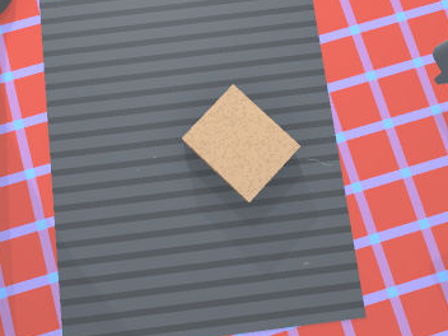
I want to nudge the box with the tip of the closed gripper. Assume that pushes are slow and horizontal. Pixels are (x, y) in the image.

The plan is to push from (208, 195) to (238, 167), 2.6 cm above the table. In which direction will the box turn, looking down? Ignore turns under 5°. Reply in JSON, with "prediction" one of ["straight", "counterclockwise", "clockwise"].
{"prediction": "counterclockwise"}
